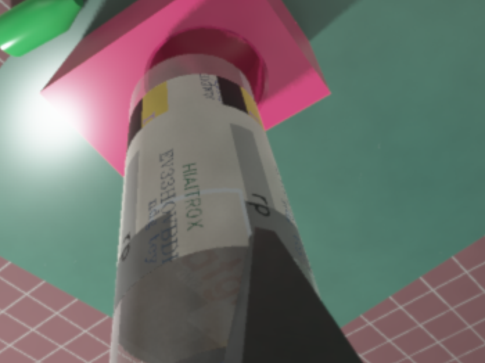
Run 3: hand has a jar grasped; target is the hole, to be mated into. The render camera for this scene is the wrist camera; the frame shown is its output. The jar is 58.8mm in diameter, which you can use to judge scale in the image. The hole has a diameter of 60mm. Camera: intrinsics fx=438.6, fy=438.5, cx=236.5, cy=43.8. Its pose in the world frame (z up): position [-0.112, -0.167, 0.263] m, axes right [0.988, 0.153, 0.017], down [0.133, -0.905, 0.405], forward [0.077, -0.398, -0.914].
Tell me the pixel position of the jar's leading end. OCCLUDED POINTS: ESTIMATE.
(192,104)
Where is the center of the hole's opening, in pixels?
(206,83)
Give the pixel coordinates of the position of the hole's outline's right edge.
(264,90)
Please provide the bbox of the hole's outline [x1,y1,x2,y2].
[147, 29, 265, 132]
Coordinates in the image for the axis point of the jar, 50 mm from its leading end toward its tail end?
(202,180)
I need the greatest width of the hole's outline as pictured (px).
118 px
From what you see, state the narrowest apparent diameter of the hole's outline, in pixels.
103 px
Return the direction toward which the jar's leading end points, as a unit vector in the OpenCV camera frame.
[-0.16, -0.48, 0.86]
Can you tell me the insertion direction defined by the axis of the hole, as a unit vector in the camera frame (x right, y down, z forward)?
[-0.02, -0.40, 0.91]
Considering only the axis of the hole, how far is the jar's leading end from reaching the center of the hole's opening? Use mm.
12 mm
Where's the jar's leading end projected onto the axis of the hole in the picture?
(205,96)
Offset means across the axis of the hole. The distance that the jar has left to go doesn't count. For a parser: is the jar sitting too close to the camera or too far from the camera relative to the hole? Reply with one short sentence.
It is too far from the camera.
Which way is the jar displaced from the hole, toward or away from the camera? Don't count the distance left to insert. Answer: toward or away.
away
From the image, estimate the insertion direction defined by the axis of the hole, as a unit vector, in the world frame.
[0.00, 0.00, -1.00]
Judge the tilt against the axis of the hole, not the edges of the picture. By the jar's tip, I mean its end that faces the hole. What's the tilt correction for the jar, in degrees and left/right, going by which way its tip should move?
9.0° right
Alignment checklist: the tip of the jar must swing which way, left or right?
right
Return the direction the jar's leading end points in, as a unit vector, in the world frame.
[-0.16, 0.06, -0.99]
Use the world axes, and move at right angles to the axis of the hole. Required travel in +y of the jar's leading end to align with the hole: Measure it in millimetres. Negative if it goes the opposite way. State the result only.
5
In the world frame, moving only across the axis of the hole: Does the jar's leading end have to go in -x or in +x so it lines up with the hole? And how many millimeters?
+x, 6 mm
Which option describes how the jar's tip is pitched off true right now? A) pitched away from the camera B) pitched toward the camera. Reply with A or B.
B
